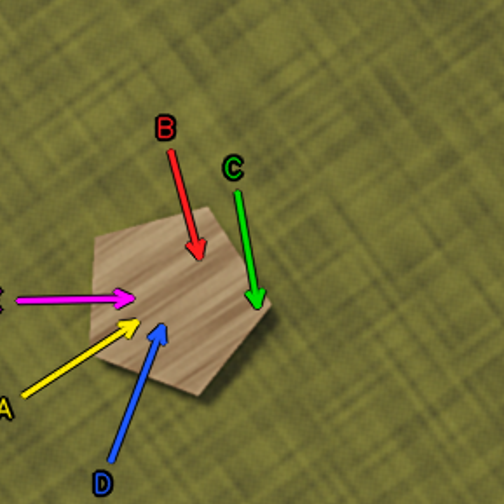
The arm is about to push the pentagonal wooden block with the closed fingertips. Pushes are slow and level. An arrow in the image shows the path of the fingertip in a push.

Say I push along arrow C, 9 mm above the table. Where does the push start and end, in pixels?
From (237, 192) to (257, 305)

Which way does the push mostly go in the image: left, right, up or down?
down

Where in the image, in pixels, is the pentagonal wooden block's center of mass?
(172, 299)

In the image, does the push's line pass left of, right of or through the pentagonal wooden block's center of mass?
Right of it

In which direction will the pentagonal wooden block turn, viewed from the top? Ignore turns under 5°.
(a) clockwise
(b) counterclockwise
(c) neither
a
